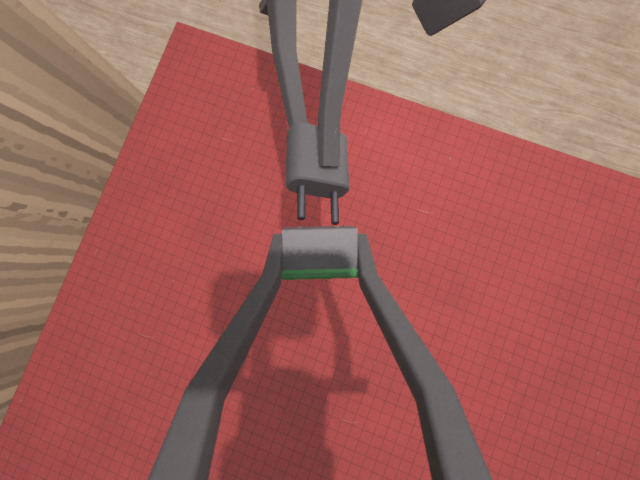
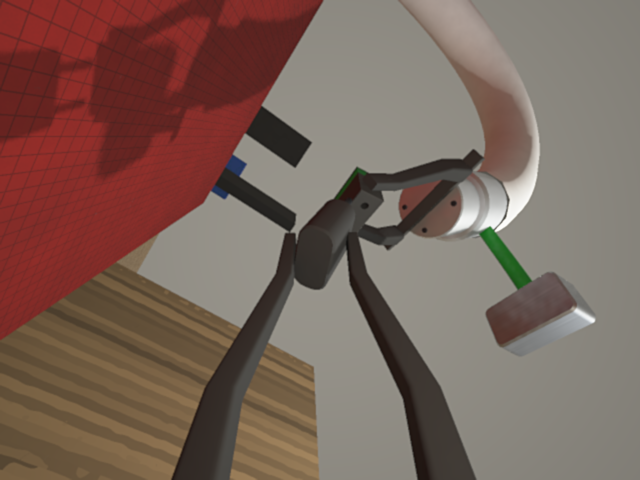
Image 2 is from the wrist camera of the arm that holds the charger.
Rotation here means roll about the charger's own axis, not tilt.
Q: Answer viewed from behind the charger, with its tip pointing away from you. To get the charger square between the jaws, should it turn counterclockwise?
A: yes
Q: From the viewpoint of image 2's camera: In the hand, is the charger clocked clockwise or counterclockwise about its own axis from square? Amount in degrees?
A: 11.0° clockwise
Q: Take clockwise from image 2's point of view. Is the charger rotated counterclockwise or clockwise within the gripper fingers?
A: clockwise
